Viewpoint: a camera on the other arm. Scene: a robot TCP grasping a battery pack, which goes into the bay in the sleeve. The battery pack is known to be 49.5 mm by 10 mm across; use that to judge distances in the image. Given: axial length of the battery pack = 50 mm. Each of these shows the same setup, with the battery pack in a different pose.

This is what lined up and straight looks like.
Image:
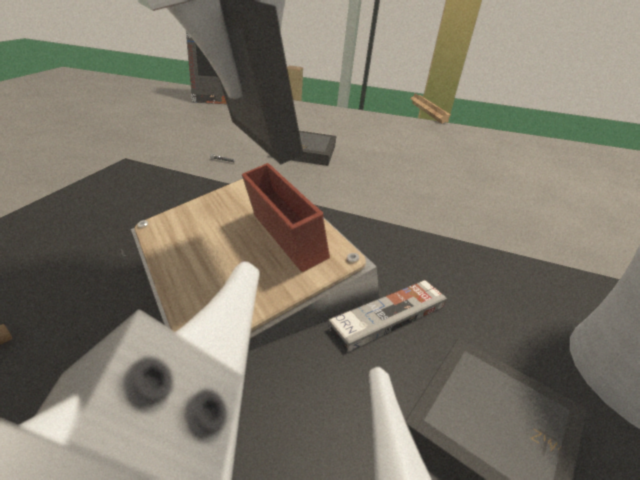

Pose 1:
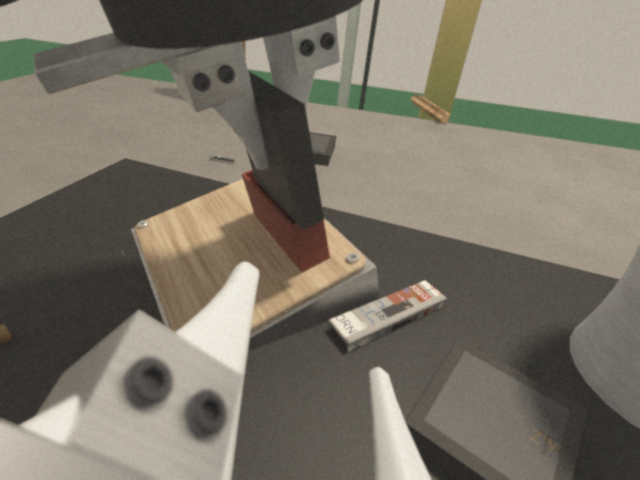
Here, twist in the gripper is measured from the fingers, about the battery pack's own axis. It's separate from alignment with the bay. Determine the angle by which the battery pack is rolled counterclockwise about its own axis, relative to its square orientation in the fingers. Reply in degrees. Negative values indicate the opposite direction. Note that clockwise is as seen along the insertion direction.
0
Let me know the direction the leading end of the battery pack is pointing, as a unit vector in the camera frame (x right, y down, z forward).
[0.14, 0.73, 0.67]

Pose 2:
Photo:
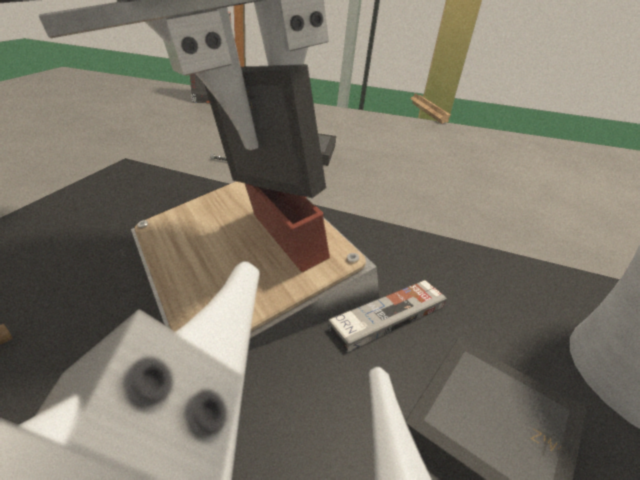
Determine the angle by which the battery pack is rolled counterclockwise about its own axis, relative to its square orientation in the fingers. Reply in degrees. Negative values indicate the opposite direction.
24
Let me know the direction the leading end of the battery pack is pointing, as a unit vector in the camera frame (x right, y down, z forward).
[0.15, 0.83, 0.54]

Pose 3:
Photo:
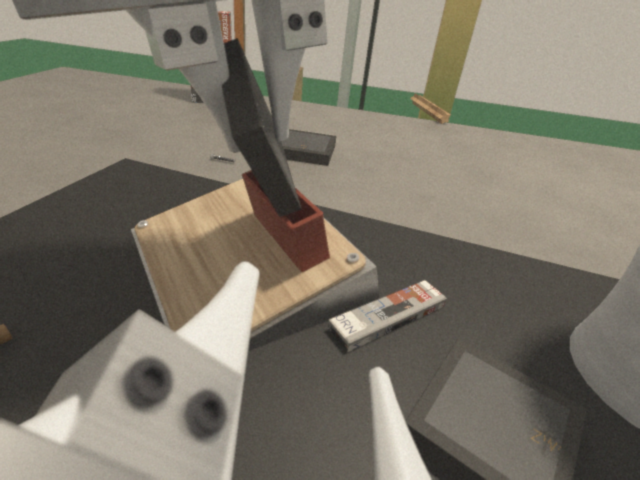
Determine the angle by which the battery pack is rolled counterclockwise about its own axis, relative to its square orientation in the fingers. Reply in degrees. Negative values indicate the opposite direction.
-15
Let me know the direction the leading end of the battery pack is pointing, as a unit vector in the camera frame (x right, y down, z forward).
[0.21, 0.46, 0.86]

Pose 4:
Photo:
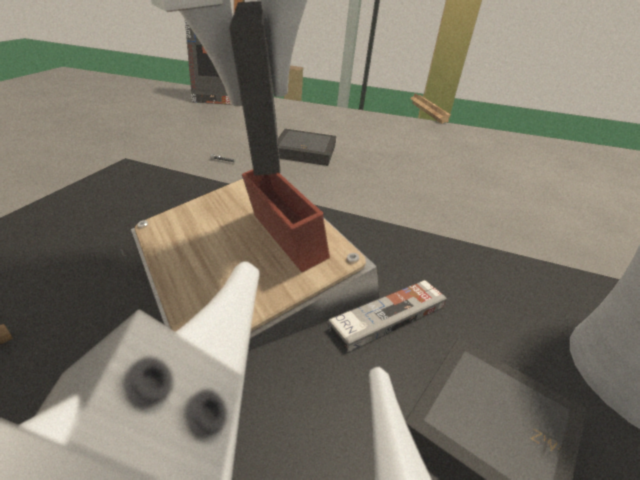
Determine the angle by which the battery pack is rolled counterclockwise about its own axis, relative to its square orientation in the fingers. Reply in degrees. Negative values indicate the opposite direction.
-24
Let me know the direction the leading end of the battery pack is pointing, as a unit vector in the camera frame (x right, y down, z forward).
[0.04, 0.78, 0.63]

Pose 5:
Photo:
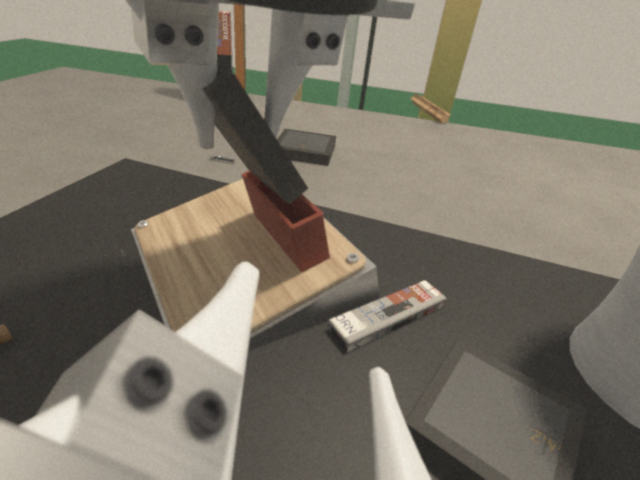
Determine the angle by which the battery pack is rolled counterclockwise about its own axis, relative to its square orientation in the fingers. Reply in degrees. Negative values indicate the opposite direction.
-6
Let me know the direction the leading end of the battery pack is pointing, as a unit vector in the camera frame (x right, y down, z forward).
[0.46, 0.65, 0.61]

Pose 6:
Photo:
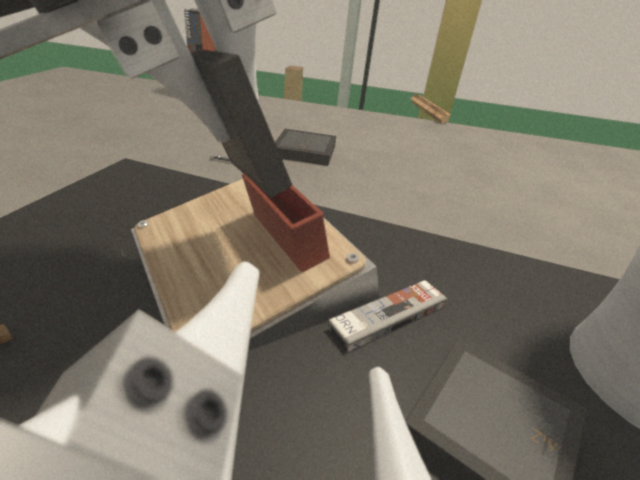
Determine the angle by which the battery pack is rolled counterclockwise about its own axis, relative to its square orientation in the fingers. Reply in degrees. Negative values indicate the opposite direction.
0
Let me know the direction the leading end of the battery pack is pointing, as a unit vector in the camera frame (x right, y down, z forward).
[0.30, 0.75, 0.59]

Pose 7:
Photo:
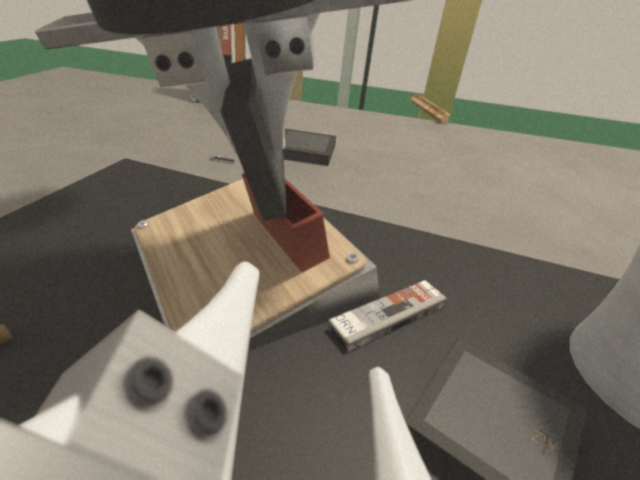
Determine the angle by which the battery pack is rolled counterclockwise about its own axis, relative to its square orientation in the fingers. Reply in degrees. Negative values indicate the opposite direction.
6
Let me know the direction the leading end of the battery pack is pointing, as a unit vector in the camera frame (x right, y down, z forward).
[0.20, 0.72, 0.67]
